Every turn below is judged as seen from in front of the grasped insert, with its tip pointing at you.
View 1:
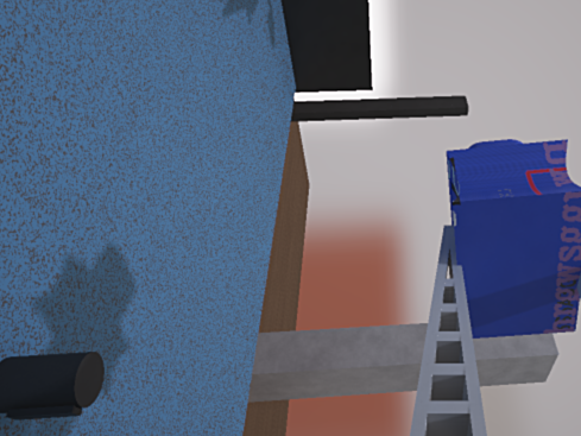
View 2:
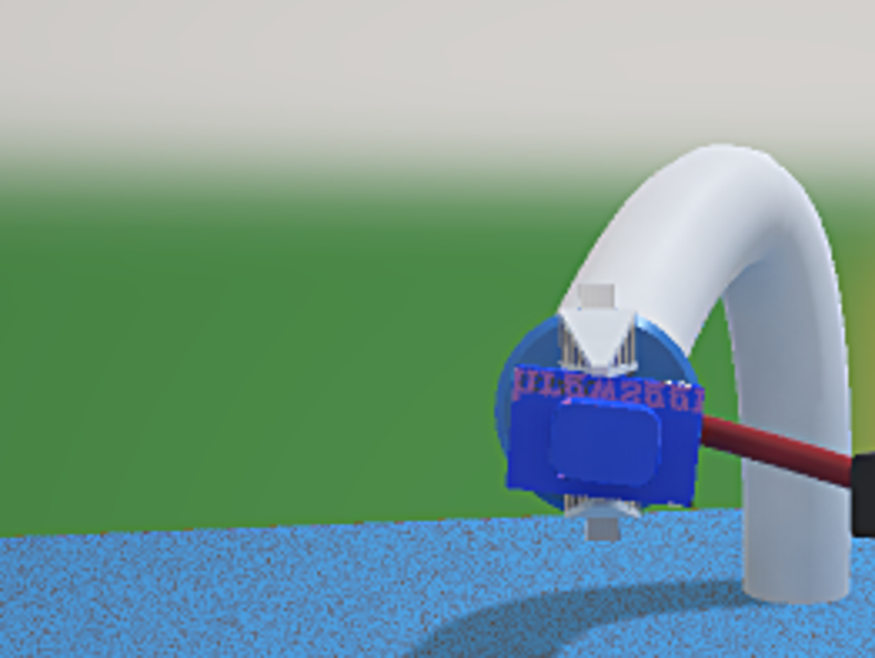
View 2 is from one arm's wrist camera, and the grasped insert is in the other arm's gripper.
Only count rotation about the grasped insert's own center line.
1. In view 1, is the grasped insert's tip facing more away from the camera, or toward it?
Away

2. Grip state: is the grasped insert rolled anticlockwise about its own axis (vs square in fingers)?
No
